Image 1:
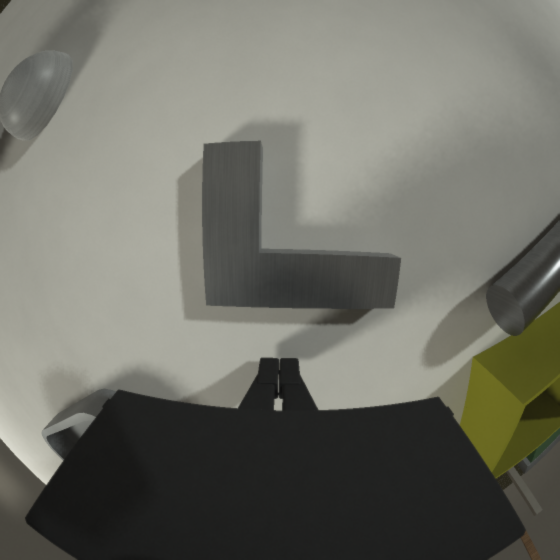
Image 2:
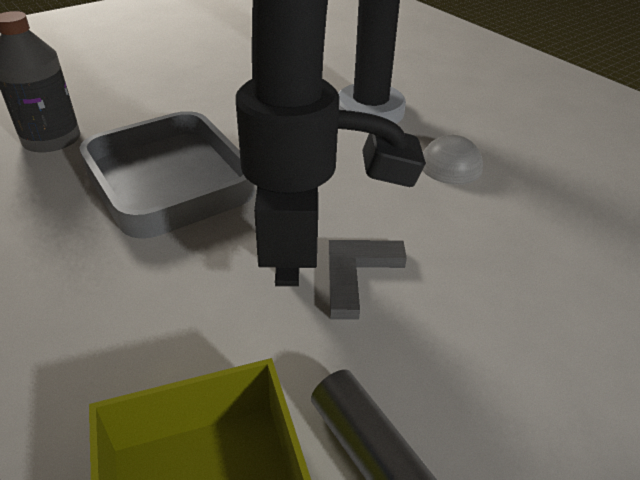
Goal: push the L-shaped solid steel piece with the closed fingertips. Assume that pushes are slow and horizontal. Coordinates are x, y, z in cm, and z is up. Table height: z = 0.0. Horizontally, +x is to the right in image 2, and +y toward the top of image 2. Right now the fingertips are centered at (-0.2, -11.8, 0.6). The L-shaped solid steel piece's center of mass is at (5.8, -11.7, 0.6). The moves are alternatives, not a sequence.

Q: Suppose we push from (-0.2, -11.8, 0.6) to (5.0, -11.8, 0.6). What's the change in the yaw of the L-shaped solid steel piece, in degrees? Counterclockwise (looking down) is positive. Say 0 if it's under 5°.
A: 0

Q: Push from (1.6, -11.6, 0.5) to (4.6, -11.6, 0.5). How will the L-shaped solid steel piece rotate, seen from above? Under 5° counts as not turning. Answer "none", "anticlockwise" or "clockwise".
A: none

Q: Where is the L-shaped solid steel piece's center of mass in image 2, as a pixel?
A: (356, 268)

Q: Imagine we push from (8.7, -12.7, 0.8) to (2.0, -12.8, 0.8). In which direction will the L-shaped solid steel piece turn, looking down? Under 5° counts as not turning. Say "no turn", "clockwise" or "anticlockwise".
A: clockwise

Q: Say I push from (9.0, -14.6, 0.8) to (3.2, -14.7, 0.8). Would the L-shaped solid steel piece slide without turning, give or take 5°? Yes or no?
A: No

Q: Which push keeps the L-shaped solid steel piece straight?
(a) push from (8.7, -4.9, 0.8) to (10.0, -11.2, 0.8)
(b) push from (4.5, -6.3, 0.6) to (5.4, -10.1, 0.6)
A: (b)
